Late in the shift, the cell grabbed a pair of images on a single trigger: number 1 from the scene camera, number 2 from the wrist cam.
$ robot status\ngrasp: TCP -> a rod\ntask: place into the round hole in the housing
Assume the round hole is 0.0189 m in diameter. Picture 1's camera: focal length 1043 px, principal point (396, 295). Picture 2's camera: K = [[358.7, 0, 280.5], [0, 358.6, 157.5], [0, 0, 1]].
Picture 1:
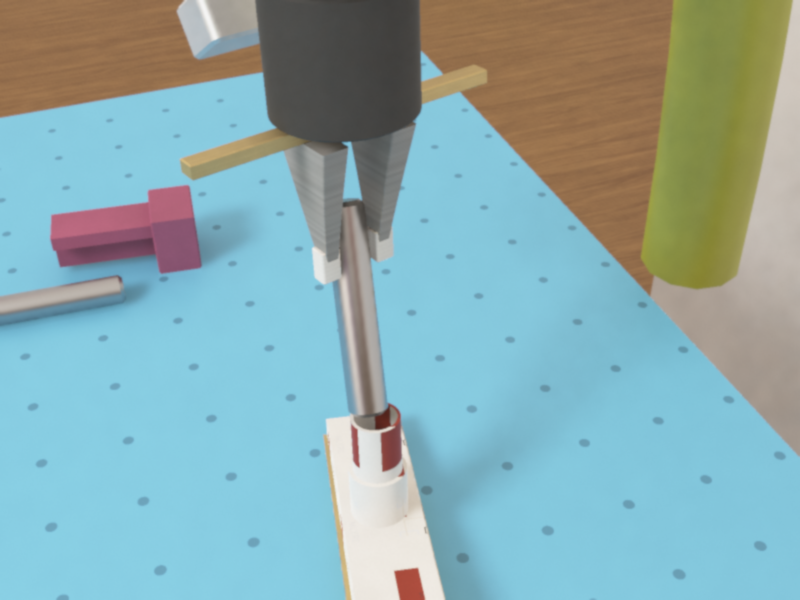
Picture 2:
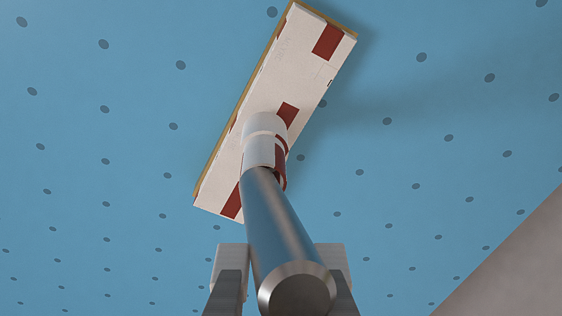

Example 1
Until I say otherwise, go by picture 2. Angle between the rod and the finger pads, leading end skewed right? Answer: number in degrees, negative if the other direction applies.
-9

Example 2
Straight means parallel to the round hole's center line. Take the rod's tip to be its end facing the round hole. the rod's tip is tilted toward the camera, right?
no

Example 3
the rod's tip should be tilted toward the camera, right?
yes

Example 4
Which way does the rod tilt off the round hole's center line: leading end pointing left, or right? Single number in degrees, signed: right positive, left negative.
-7
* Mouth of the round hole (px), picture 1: (375, 416)
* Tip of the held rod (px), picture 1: (368, 412)
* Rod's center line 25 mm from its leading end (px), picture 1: (361, 356)
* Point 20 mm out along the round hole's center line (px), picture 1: (373, 378)
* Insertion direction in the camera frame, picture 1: [0.03, 0.85, 0.53]
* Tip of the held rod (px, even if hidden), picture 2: (257, 184)
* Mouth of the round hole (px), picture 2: (263, 183)
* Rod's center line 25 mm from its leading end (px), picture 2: (263, 201)
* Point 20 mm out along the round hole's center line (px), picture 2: (262, 211)
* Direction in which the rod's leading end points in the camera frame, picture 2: [-0.16, -0.20, 0.97]
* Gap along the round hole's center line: 2 mm
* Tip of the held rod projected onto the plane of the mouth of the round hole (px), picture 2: (257, 180)
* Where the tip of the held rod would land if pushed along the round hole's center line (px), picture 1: (368, 417)
